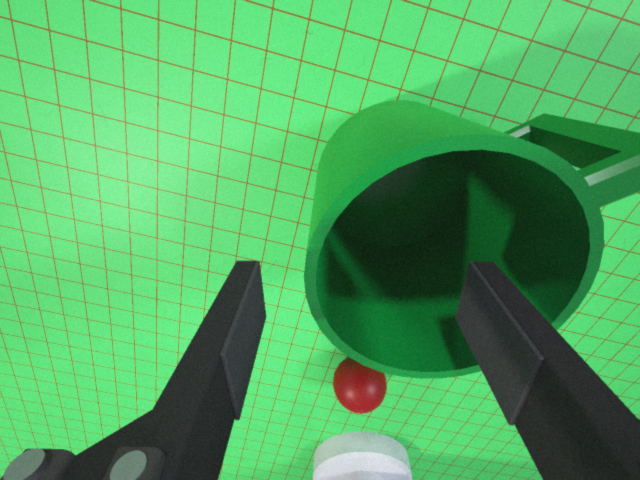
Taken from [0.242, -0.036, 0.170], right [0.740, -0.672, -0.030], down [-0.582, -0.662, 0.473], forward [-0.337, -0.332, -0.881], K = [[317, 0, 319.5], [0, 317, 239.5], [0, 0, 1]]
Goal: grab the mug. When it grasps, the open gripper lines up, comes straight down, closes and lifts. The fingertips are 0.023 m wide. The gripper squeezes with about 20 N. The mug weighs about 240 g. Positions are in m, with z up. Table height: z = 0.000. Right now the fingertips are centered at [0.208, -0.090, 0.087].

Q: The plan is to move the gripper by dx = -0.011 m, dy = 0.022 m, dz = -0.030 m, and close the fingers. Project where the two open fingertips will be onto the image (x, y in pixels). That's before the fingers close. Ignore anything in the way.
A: [219, 225] and [380, 224]

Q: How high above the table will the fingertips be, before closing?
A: 0.056 m

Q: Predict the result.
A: It's held firmly, and lifts cleanly.

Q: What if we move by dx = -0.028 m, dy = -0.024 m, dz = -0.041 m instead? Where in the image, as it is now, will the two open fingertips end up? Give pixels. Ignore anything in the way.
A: [276, 299] and [406, 300]
